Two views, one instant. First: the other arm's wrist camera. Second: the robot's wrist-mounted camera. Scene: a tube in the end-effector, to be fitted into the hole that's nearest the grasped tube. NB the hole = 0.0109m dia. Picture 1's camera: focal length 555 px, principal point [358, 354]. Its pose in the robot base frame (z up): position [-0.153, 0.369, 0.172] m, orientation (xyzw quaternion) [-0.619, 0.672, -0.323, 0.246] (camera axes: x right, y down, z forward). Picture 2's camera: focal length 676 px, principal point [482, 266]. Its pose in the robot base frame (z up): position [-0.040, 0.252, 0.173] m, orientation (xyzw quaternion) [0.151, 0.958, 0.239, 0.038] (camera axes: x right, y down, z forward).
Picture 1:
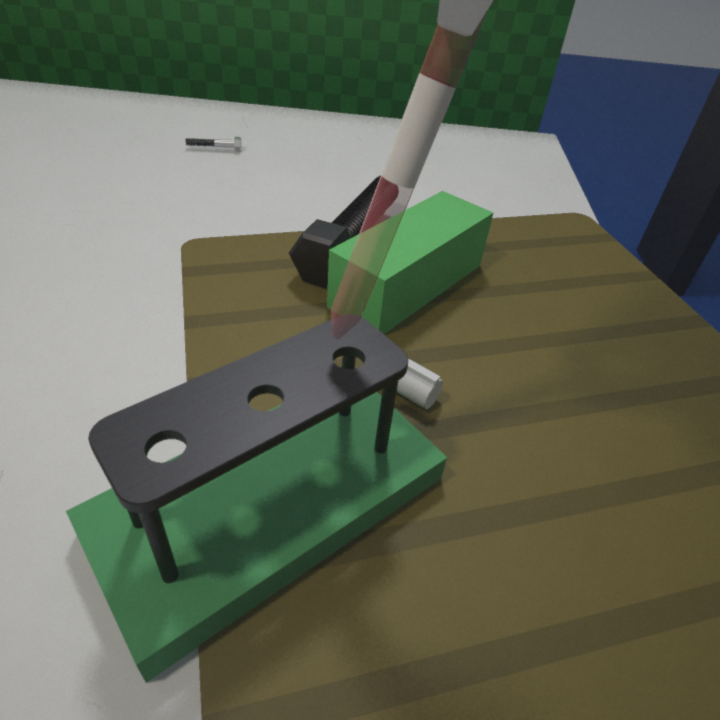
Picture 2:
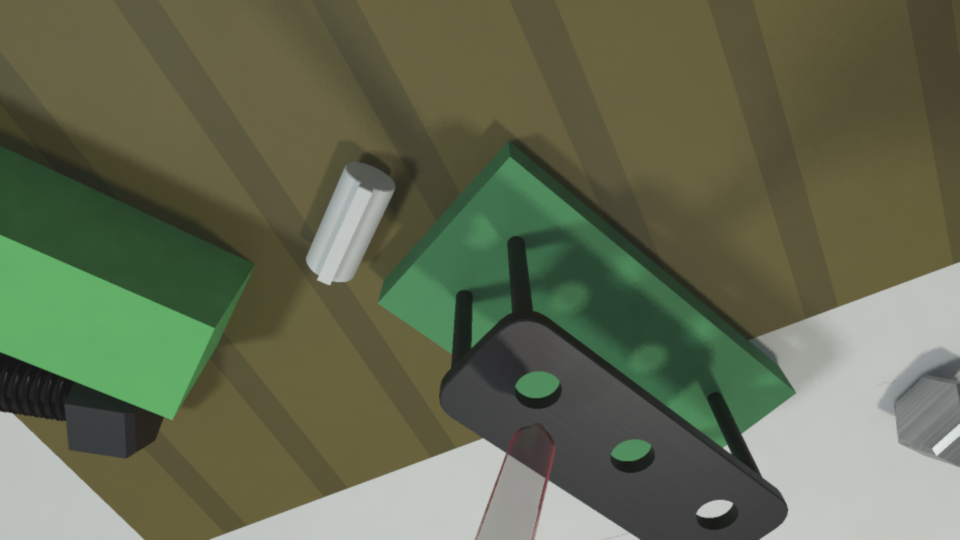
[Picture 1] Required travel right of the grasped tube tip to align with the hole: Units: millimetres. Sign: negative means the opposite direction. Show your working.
Leading end at [336, 337], hole at [349, 357]
Gap along the axis ≈ 7.5 mm
Pushed straight in, it lands at [335, 354]
Its miss has a component of 13.4 px left
Scale that way ≈ 3.08 px/mm
Offset = 13.4 / 3.08 = 4.4 mm
=> 4.4

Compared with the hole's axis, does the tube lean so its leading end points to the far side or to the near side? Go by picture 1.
near side

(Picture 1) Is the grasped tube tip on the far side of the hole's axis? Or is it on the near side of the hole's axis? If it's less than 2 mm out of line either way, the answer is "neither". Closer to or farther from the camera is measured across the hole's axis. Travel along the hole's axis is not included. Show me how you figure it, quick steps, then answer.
Picture 1: leading end at [336, 337], hole at [349, 357]
Picture 2: leading end at [538, 427], hole at [538, 390]
Let g be the gap along the axis, d the offset away from picture 1's camera, and s the offset to the right in picture 1
s ≈ -4.4 mm
In picture 1 it looks 6.2 mm out along the axis: 0.74 g + 0.68 d + 0.01 s = 6.2
In picture 2 it looks -0.9 mm across the axis (right is positive): -1.0 d - 0.05 s = -0.9
Solving: g = 7.4 mm, d = 1.1 mm
=> neither

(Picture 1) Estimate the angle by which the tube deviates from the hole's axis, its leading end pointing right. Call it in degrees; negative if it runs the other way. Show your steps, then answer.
Leading end at [336, 337]
50 mm back along its center line: [395, 187]
If it were straight, that would be at [345, 189]
The difference has a component of 51.1 px right
At about 3.78 px/mm, that's 51.1 / 3.78 = 13.5 mm
Its tail end leans asin(13.5 / 50) = 16° that way, so its leading end points left
=> -16

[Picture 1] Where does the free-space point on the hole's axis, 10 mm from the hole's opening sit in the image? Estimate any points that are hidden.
[350, 334]

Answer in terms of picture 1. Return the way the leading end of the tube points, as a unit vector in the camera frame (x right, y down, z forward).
[-0.34, 0.80, 0.50]

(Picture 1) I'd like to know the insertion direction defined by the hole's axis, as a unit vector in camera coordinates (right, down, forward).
[-0.07, 0.74, 0.67]

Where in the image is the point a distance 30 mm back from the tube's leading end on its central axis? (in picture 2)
[515, 504]

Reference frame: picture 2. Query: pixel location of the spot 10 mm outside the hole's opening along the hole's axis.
[541, 419]

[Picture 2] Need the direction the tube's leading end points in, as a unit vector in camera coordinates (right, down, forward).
[0.22, -0.24, 0.95]

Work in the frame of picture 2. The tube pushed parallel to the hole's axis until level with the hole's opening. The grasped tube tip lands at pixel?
[535, 405]

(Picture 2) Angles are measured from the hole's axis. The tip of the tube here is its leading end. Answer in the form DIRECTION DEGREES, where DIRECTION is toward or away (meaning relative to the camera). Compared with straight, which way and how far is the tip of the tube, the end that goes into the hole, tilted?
away 15

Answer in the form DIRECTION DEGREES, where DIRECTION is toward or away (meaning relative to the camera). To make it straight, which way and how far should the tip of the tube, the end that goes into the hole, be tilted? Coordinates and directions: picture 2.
toward 15
